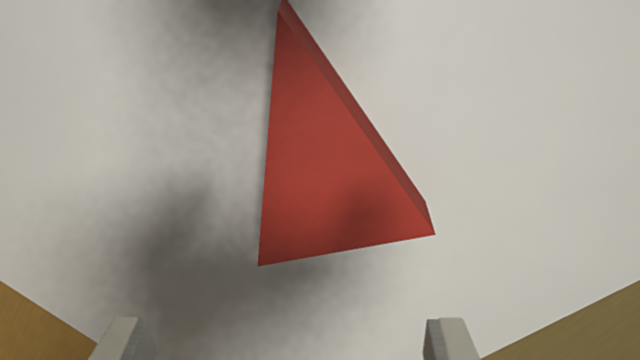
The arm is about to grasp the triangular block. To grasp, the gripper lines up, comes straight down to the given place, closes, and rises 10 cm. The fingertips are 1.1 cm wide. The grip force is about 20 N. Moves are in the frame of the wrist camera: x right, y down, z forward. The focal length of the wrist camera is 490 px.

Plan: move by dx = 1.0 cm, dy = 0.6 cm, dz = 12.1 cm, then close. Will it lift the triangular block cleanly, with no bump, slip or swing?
No.

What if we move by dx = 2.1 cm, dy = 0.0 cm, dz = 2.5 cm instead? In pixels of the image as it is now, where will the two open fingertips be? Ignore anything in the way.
(261, 305) and (480, 305)

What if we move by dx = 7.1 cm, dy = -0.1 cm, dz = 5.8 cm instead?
(419, 277) and (597, 277)
